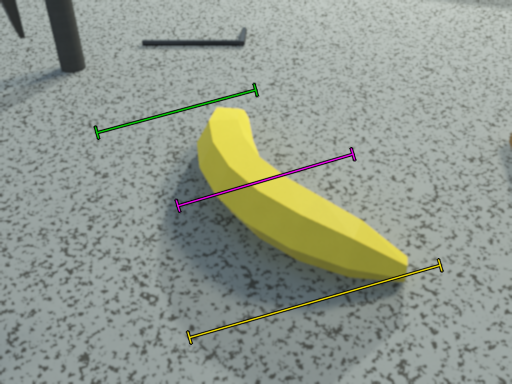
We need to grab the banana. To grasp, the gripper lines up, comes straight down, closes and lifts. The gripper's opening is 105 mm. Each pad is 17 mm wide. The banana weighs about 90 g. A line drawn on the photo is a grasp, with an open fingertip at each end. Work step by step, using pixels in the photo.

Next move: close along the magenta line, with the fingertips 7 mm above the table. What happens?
Open fingertips: [177, 205] and [352, 154]
Way in: clear.
The fingers overlap it by 22 mm from their tips.
Width at the pads: 33 mm
Once gripped, the pads press on it head-on.
Weight: about 90 g
Center of mass: [260, 181], 9 mm horizontally from the middle of where it's gripped
The pads can hold that.
Answer: It's held firmly, and lifts cleanly.
